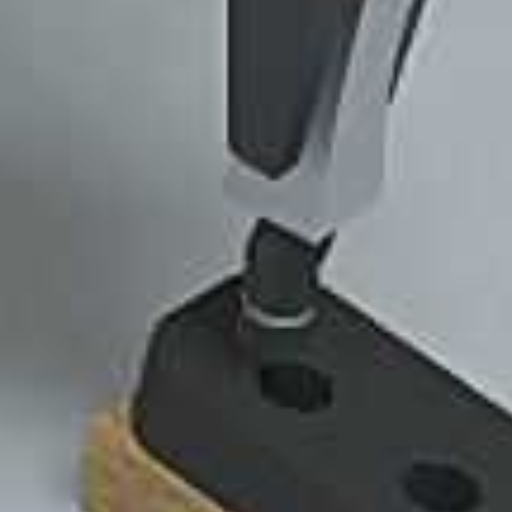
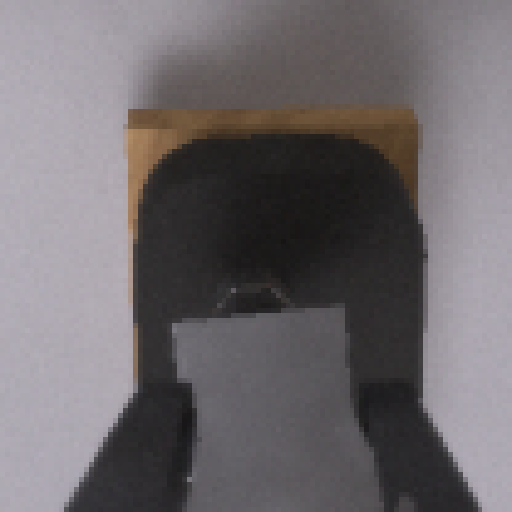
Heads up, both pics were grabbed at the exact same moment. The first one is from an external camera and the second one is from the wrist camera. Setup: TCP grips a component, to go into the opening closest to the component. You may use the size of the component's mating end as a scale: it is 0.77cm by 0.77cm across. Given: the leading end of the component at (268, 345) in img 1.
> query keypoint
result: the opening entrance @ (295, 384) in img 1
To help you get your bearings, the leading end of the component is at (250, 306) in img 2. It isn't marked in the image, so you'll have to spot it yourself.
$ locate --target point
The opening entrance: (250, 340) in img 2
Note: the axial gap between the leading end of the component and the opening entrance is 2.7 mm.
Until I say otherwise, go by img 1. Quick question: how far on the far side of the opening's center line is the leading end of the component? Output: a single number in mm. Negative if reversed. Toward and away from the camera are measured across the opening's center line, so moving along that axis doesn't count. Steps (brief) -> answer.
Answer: Img 1: leading end at (268, 345), opening at (295, 384)
Img 2: leading end at (250, 306), opening at (250, 340)
Let g be the gap along the axis, d the offset away from img 1's camera, and s the offset to the right in img 1
s ≈ -4.3 mm
In img 1 it looks 3.5 mm out along the axis: 0.78 g + 0.63 d = 3.5
In img 2 it looks 0.3 mm across the axis (right is positive): 0.91 d + 0.41 s = 0.3
Solving: g = 2.7 mm, d = 2.3 mm
Answer: 2.3
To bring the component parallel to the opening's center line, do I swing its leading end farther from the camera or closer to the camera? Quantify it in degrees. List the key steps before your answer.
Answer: Leading end at (268, 345)
30 mm back along its center line: (314, 128)
If it were straight, that would be at (328, 141)
The difference has a component of 8.7 px farther from the camera
At about 5.13 px/mm, that's 8.7 / 5.13 = 1.7 mm
Its back end leans asin(1.7 / 30) = 3° that way, so its leading end points closer to the camera
Answer: 3° farther
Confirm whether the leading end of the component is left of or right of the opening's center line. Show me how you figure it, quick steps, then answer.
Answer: Leading end at (268, 345), opening at (295, 384)
Gap along the axis ≈ 2.7 mm
Pushed straight in, it lands at (263, 362)
Its miss has a component of 36.6 px left
Scale that way ≈ 8.58 px/mm
Offset = 36.6 / 8.58 = 4.3 mm
Answer: left
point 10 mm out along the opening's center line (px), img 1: (315, 319)
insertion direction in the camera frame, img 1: [-0.22, 0.76, 0.61]
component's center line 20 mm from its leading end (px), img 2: (263, 384)
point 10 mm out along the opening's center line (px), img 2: (254, 386)
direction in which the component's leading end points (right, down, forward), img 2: [-0.08, -0.23, 0.97]
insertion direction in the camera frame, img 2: [-0.06, -0.31, 0.95]
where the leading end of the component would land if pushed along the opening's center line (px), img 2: (249, 295)
